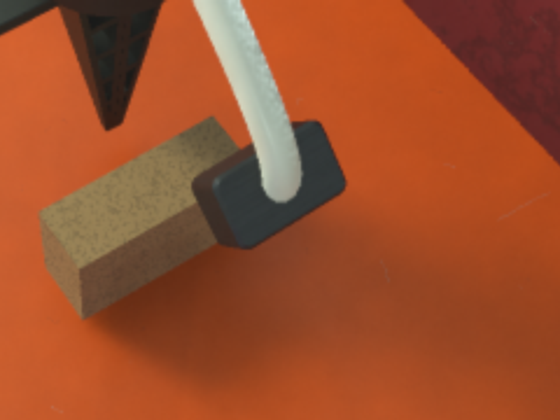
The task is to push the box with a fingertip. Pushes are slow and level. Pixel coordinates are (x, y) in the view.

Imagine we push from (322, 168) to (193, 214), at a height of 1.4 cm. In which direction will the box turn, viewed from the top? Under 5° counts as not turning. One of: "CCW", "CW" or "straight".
straight

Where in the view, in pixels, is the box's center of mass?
(146, 219)

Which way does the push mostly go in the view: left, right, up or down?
left
